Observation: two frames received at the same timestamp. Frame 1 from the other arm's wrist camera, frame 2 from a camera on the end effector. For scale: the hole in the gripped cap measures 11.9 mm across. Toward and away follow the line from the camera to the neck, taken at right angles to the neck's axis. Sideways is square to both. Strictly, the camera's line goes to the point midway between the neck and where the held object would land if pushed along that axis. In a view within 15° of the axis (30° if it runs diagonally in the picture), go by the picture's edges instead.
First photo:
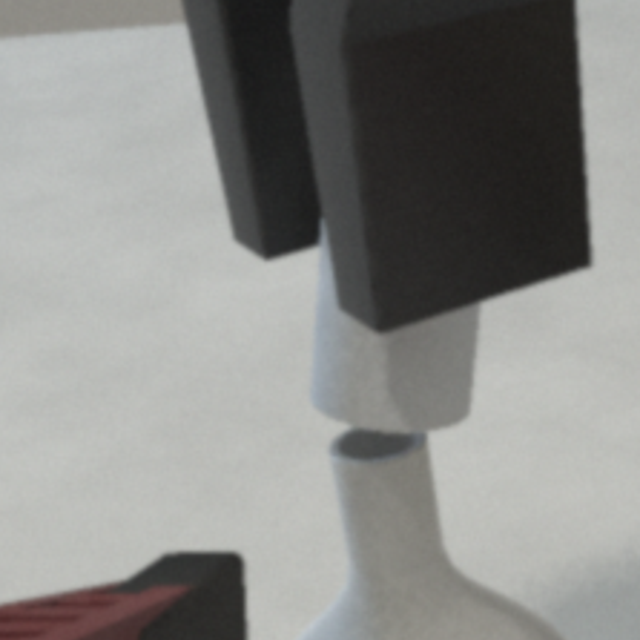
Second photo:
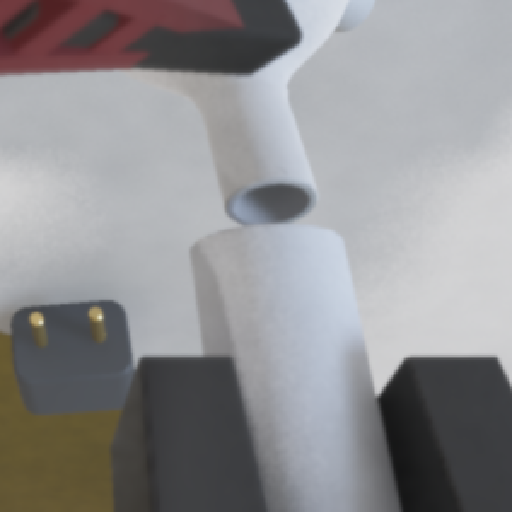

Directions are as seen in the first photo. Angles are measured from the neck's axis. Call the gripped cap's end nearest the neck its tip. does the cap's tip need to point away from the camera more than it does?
yes
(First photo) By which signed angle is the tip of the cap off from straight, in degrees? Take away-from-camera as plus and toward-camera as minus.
-5°
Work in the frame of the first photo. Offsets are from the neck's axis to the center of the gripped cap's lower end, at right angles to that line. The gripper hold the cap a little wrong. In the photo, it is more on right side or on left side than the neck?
Right side
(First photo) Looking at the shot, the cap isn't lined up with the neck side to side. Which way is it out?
Right
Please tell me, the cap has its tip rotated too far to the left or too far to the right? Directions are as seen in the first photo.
Too far to the left.
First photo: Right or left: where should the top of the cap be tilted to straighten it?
left
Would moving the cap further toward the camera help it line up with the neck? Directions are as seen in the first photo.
No
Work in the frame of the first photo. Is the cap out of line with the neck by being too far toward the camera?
Yes
